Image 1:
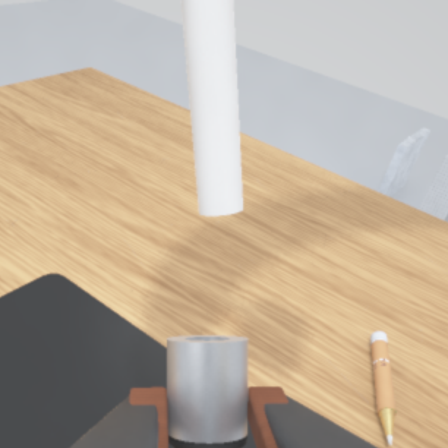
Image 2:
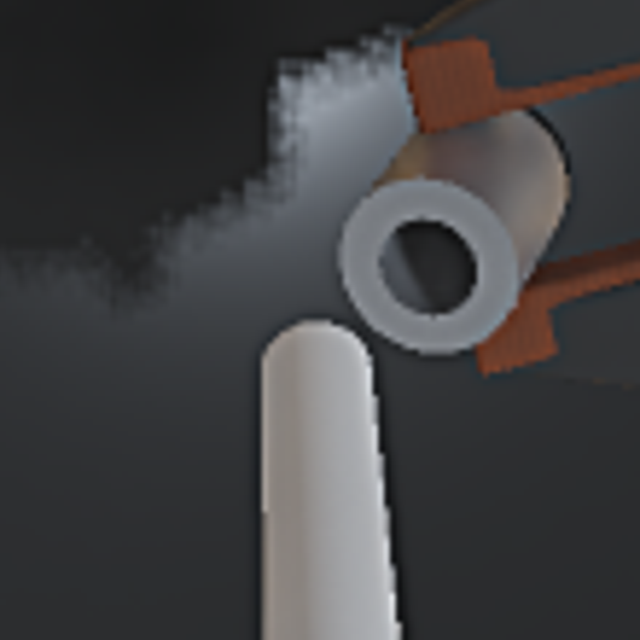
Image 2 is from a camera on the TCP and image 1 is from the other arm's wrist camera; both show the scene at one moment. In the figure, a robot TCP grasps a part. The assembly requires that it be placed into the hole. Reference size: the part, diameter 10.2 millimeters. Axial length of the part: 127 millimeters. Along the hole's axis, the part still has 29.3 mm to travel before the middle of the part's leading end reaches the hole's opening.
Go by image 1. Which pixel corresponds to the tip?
(220, 210)
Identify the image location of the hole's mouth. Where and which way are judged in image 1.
(207, 338)
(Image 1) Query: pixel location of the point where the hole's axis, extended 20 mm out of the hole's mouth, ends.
(207, 251)
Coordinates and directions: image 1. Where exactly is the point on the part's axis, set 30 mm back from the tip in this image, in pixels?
(211, 62)
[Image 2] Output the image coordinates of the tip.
(315, 372)
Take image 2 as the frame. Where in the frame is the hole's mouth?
(428, 268)
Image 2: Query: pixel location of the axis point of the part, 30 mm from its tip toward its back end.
(326, 555)
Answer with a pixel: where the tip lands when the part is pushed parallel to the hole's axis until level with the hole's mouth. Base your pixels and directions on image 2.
(405, 240)
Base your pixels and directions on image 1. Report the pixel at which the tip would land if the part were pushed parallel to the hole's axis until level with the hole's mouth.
(220, 337)
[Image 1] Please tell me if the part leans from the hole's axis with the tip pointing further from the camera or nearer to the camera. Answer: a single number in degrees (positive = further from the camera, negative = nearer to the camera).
+20
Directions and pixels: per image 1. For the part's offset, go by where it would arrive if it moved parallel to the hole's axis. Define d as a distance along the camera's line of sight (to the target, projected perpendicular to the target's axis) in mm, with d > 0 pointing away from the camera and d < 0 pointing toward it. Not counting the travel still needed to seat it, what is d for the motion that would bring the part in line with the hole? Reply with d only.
-2.0
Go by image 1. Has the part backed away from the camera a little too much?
Yes
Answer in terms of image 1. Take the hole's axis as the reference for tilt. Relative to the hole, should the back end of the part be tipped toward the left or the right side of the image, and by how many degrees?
Toward the right side, 4 degrees
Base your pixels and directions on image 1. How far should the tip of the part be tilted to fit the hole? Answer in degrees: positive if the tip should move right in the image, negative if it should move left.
-4°
